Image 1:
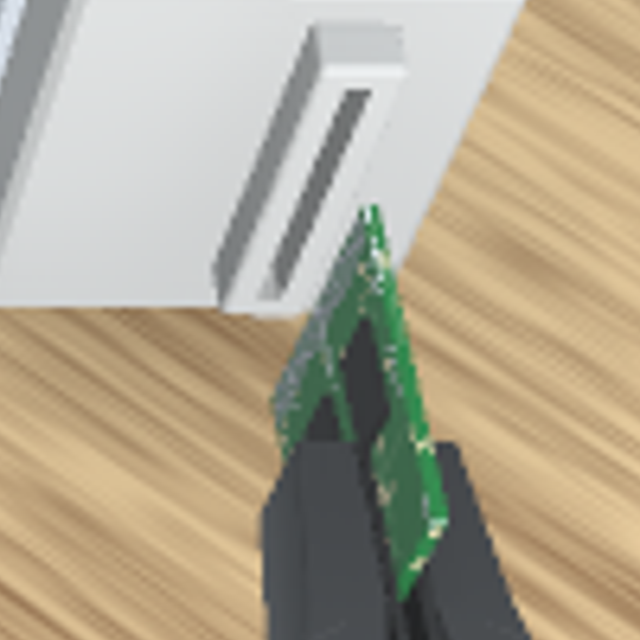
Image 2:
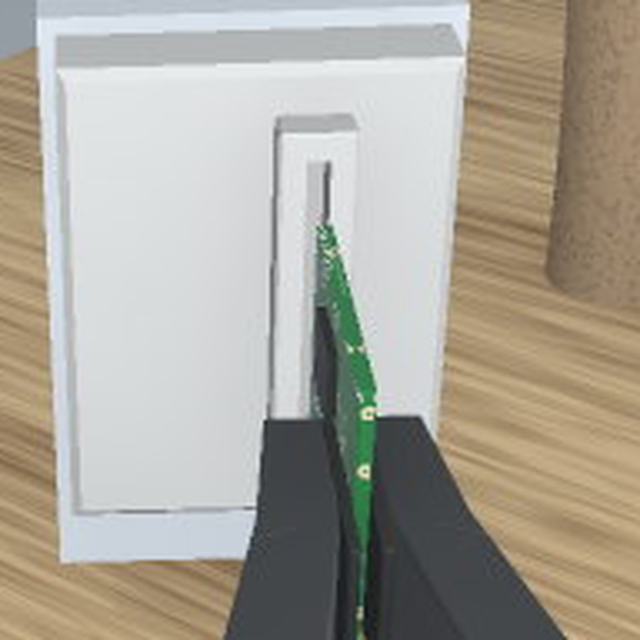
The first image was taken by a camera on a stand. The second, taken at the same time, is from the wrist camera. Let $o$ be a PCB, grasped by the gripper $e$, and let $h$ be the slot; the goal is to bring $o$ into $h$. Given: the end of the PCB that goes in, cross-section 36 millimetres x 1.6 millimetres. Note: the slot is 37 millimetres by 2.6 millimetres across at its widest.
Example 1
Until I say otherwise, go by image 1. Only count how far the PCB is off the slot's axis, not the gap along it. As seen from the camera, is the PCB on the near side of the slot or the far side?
far

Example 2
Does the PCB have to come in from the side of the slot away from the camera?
Yes
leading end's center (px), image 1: x=322, y=303
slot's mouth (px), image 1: x=311, y=199
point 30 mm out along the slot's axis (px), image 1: x=369, y=464
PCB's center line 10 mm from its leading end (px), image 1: x=341, y=393
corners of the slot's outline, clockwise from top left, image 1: x=345, y=89, x=372, y=89, x=280, y=301, x=255, y=301
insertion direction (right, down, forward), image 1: [-0.03, -0.77, 0.64]
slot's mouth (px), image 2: x=313, y=317
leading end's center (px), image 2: x=317, y=378
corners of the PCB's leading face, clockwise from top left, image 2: x=316, y=225, x=332, y=224, x=318, y=516, x=304, y=516
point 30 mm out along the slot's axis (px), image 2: x=344, y=455
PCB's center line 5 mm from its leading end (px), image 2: x=323, y=402
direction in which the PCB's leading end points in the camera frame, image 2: [-0.01, -0.56, 0.83]
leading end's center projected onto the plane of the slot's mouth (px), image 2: x=307, y=330
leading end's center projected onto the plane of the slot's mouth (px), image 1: x=301, y=208
